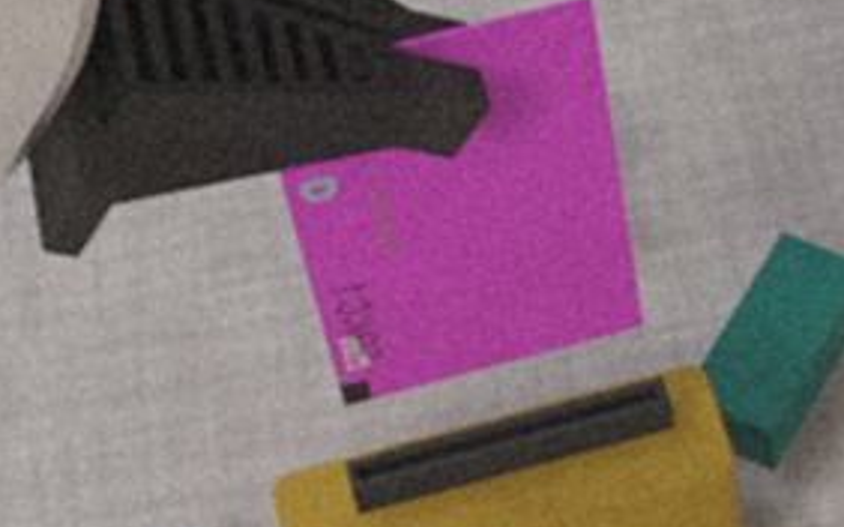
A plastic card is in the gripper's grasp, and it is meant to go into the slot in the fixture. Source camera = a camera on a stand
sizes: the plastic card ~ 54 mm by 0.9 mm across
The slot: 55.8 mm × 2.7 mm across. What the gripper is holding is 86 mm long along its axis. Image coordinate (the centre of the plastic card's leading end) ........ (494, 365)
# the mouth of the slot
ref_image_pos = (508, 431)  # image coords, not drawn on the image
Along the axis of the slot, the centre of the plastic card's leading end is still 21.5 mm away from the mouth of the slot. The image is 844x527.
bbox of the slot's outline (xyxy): [355, 385, 659, 479]
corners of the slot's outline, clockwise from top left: (355, 466), (656, 385), (659, 397), (358, 479)
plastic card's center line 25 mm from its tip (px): (475, 277)
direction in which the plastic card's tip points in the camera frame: [0.07, 0.68, 0.73]
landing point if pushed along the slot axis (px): (510, 435)

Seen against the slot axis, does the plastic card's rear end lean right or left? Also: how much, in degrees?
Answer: 0.0°

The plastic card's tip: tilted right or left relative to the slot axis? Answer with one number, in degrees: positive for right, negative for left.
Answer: 0.0
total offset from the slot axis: 0.8 mm
